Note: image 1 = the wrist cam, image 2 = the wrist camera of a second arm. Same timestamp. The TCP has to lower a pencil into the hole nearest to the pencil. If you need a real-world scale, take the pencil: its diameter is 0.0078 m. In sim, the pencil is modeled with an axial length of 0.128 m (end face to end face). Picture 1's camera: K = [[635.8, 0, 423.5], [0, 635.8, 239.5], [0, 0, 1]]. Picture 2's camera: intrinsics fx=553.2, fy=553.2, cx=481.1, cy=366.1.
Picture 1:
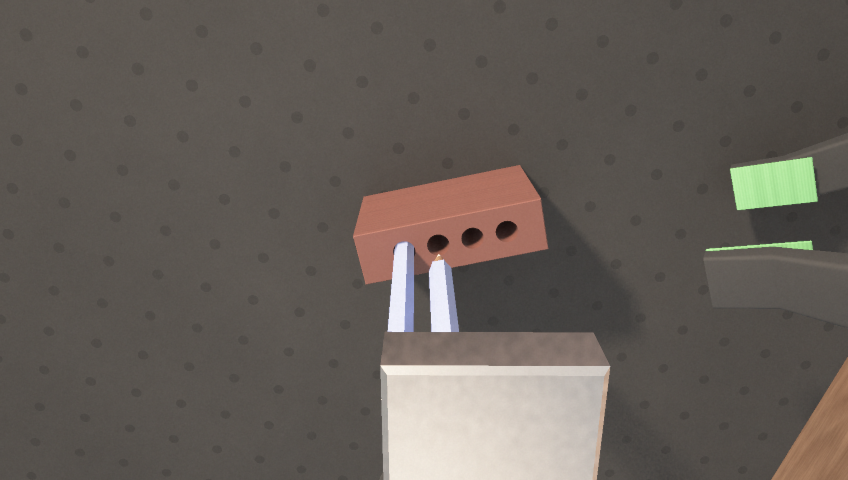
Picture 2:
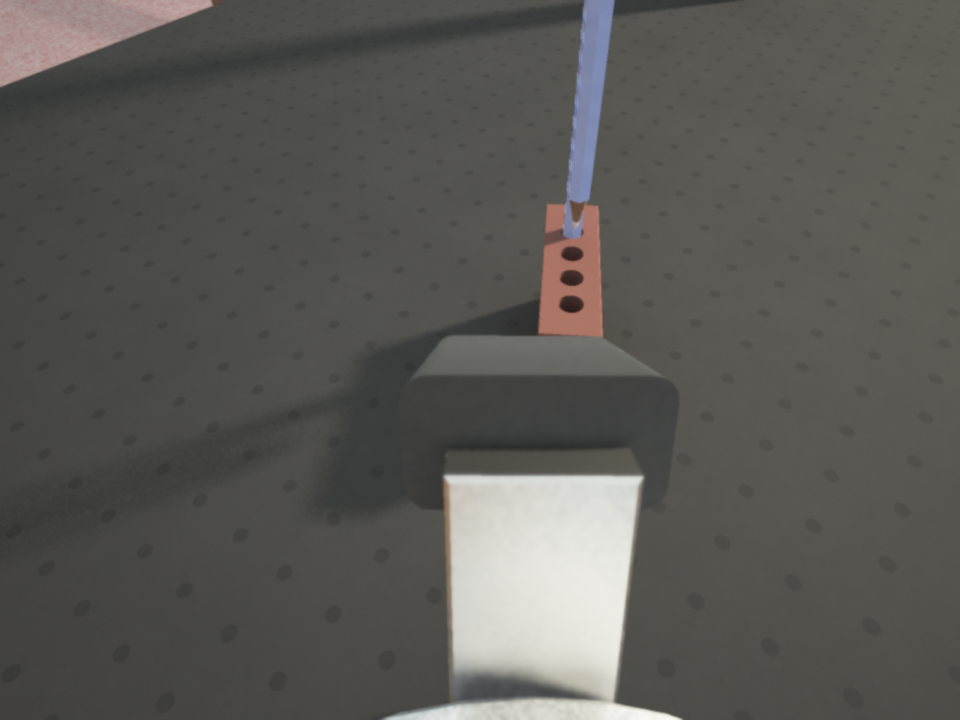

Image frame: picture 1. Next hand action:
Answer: It's lined up and straight, so push it straight in.
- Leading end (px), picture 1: [438, 255]
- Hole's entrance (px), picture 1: [438, 245]
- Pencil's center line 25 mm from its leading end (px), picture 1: [441, 283]
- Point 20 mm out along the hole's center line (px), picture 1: [440, 265]
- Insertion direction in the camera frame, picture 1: [-0.01, -0.35, 0.94]
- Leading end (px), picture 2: [575, 228]
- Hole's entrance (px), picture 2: [571, 253]
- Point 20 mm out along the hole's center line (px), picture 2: [577, 207]
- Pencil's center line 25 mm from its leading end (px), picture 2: [582, 163]
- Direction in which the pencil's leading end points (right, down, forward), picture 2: [0.04, 0.64, 0.77]
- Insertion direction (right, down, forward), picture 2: [0.04, 0.64, 0.77]
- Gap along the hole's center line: 11.3 mm
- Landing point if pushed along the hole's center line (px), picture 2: [572, 253]
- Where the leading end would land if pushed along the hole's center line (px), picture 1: [437, 244]
